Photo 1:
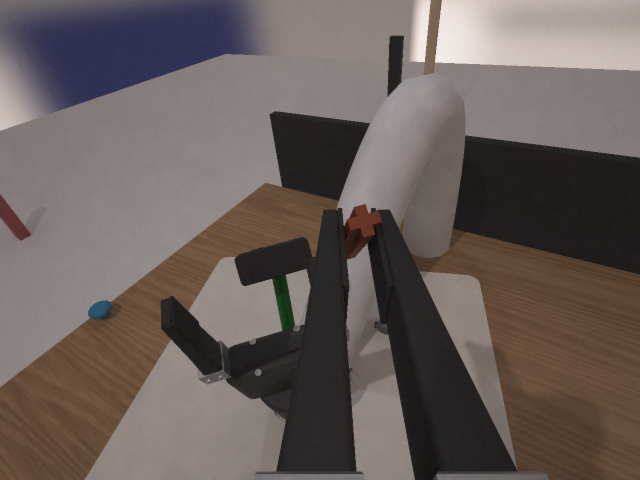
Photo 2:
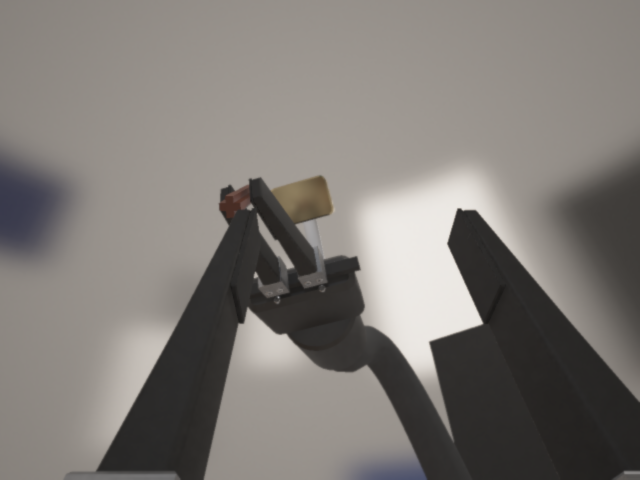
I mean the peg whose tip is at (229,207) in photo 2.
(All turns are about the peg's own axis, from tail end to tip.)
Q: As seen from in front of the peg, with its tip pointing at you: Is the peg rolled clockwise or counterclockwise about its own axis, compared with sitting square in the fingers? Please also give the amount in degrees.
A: Clockwise, 16°
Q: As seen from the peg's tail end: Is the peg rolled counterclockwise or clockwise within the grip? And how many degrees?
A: Counterclockwise, 16°
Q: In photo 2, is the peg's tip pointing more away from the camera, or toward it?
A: Toward
